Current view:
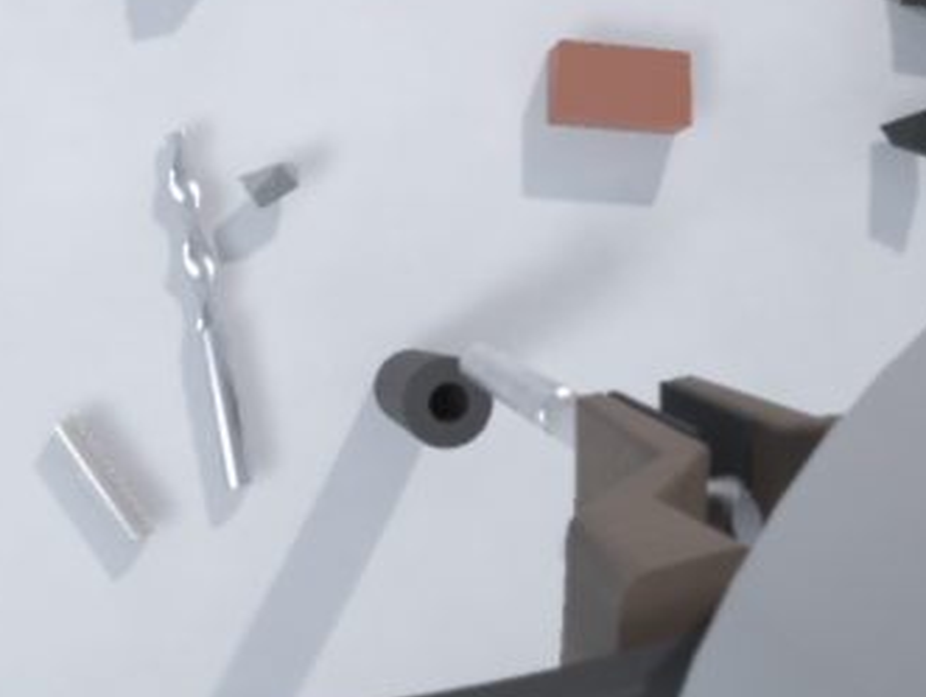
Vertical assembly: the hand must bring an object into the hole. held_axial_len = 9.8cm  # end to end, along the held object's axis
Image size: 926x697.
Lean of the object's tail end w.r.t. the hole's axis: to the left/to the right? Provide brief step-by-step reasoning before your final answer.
Leading end at (477, 362)
50 mm back along its center line: (578, 422)
If it were straight, that would be at (547, 374)
The difference has a component of 32.9 px to the right
At about 5.96 px/mm, that's 32.9 / 5.96 = 5.5 mm
Its tail end leans asin(5.5 / 50) = 6° that way, so its leading end points to the left
So: Right

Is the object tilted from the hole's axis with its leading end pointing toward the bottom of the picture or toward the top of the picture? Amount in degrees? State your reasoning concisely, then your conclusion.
Leading end at (477, 362)
50 mm back along its center line: (578, 422)
If it were straight, that would be at (547, 374)
The difference has a component of 50.9 px toward the bottom of the picture
At about 6.37 px/mm, that's 50.9 / 6.37 = 8.0 mm
Its tail end leans asin(8.0 / 50) = 9° that way, so its leading end points toward the top of the picture
So: 9° up

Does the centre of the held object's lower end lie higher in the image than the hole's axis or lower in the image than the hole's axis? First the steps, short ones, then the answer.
Leading end at (477, 362), hole at (448, 402)
Gap along the axis ≈ 13.9 mm
Pushed straight in, it lands at (463, 359)
Its miss has a component of 42.5 px toward the top of the picture
Scale that way ≈ 4.54 px/mm
Offset = 42.5 / 4.54 = 9.4 mm
So: Higher

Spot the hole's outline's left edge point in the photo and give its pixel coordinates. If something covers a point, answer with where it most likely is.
(428, 403)

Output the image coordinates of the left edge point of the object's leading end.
(462, 363)

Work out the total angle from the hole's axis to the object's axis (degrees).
11
